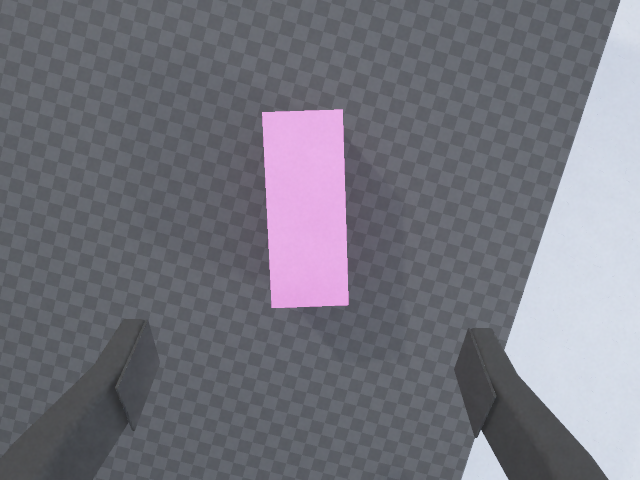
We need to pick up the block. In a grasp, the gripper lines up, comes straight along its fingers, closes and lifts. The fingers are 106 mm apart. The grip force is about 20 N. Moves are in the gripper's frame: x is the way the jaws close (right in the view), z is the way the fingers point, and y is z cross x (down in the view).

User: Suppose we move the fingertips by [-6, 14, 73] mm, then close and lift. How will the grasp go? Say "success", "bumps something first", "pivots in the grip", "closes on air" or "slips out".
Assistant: closes on air

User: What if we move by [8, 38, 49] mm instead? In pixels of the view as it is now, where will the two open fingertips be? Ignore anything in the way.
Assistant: [217, 316] and [433, 322]

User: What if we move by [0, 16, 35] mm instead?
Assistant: [187, 303] and [431, 310]

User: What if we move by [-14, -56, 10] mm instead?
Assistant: [79, 180] and [448, 192]

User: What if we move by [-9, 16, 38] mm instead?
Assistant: [168, 298] and [410, 304]

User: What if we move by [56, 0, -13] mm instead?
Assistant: [315, 376] and [638, 383]

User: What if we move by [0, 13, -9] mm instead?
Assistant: [153, 388] and [459, 395]

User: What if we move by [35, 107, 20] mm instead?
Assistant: [272, 449] and [471, 453]

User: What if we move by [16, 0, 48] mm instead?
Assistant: [225, 256] and [466, 263]
